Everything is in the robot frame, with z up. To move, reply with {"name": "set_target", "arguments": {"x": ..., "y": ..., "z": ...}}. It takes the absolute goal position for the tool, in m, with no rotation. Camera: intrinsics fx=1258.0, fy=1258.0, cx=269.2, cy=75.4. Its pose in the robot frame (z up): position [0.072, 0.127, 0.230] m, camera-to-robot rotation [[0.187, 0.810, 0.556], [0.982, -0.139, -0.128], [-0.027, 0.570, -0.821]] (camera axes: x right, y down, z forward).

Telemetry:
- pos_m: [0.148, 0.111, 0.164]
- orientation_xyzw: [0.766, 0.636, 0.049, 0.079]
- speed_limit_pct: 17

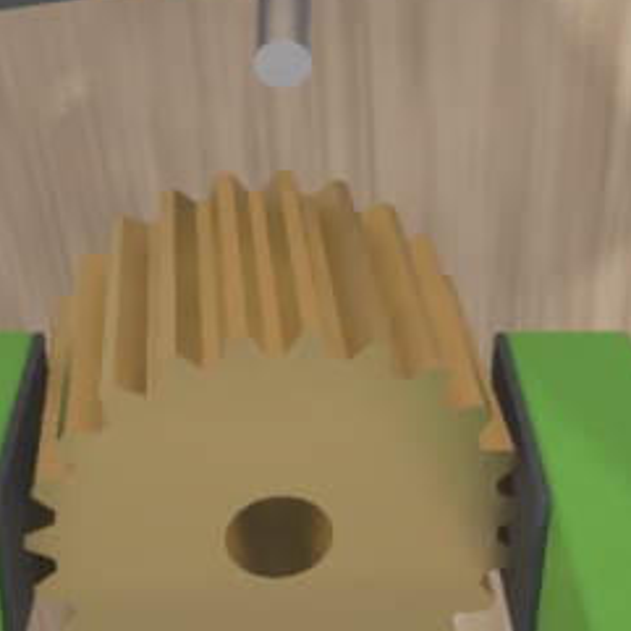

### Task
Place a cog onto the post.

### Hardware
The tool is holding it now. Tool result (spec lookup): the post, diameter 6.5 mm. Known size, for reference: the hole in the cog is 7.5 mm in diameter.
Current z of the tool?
0.164

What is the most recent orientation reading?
[0.766, 0.636, 0.049, 0.079]

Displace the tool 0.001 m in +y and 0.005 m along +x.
{"name": "set_target", "arguments": {"x": 0.153, "y": 0.112, "z": 0.164}}

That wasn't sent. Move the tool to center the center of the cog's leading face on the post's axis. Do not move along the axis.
{"name": "set_target", "arguments": {"x": 0.148, "y": 0.112, "z": 0.164}}
